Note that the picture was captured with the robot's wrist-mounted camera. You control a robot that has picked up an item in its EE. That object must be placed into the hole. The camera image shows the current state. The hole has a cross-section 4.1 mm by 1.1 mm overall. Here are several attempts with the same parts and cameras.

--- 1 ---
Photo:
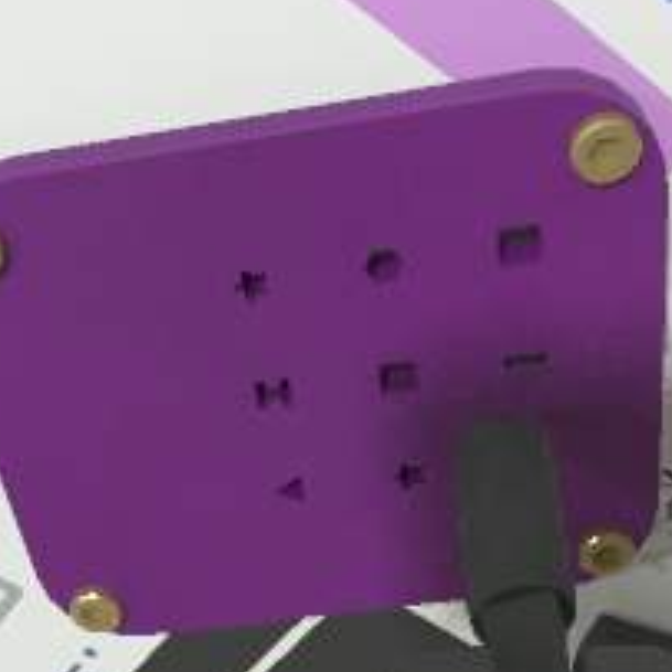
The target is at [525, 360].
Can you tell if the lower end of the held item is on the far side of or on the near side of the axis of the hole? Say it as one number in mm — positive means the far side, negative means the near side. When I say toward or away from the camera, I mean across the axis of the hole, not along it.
1.1
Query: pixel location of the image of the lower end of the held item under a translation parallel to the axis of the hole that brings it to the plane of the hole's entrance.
[489, 378]

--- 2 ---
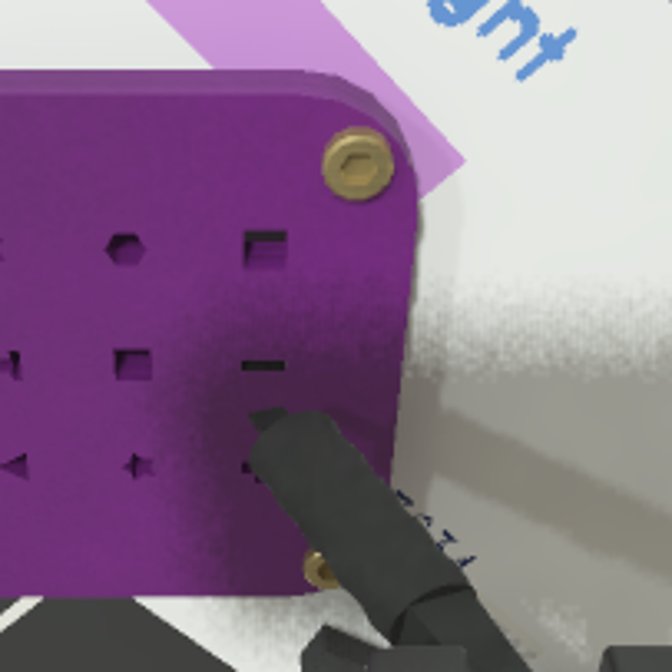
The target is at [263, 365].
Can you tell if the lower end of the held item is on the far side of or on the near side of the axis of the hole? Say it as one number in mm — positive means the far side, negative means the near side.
0.1
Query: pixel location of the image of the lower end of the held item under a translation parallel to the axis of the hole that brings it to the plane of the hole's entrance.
[263, 367]

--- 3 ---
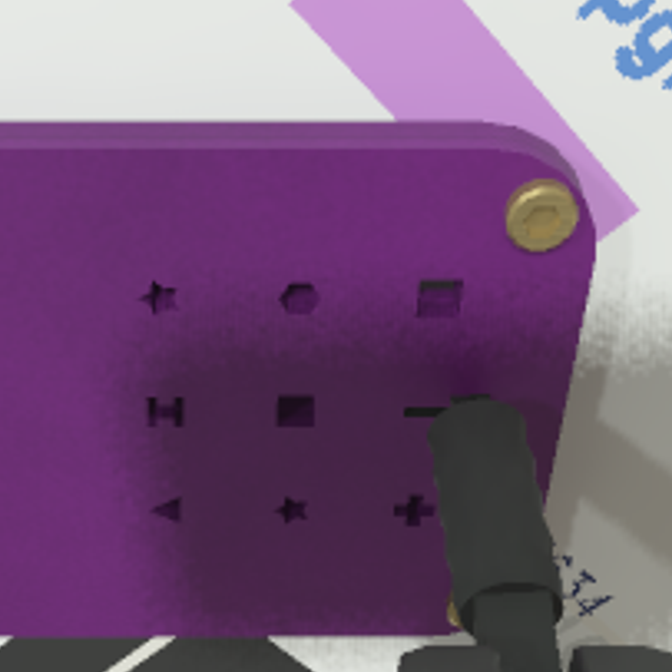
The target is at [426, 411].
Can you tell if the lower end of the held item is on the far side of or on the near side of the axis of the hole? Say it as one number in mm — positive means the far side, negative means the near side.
-0.8
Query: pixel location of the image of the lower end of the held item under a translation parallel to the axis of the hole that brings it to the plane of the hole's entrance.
[469, 396]

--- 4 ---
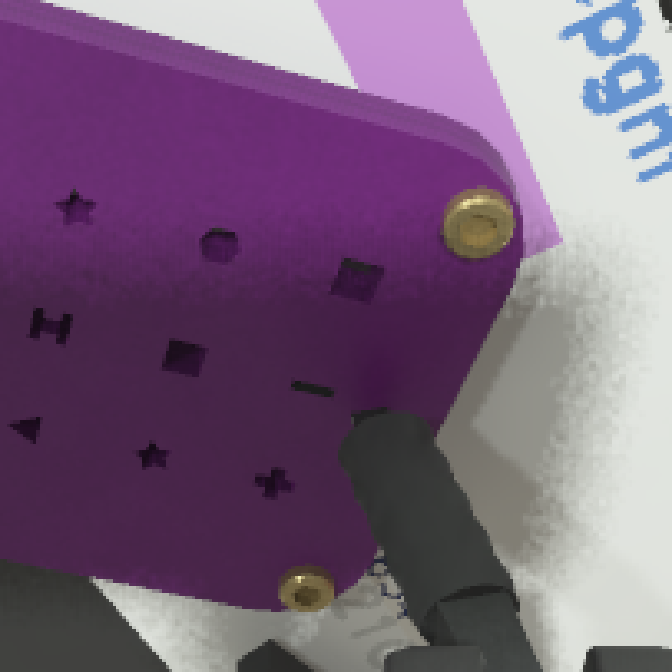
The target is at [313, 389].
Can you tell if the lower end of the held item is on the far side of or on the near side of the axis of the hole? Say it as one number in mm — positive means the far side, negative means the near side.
2.7
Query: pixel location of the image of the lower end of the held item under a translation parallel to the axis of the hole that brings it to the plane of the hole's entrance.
[368, 408]
